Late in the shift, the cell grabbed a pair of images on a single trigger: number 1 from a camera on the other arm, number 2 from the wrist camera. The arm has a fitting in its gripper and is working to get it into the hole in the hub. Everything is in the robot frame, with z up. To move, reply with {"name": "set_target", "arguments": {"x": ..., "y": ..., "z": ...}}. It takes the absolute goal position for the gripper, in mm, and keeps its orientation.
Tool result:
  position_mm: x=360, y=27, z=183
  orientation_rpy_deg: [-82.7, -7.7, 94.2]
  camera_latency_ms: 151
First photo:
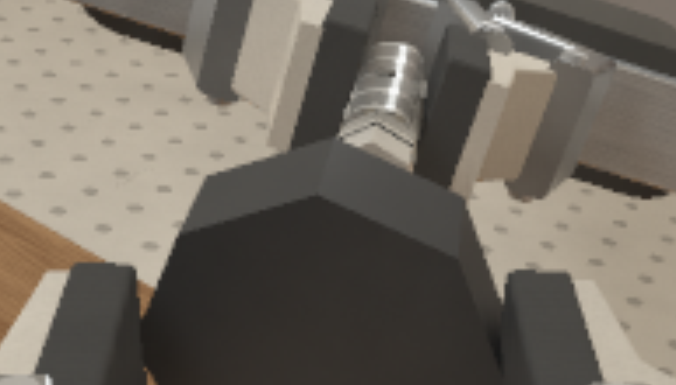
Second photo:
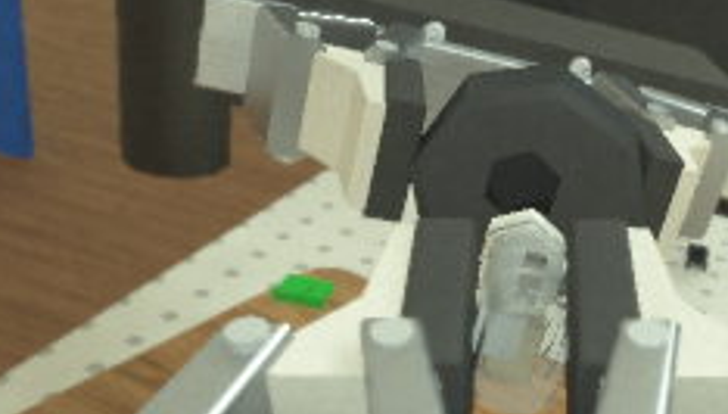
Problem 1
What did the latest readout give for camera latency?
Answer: 151 ms
